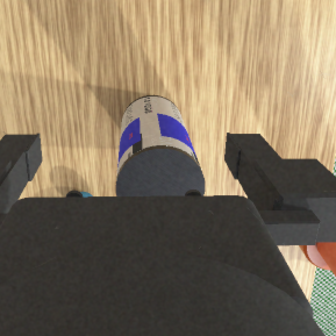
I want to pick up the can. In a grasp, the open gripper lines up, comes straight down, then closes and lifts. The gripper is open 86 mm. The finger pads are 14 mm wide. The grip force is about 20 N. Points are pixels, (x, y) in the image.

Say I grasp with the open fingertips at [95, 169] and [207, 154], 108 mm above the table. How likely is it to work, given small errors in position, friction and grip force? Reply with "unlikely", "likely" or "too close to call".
likely
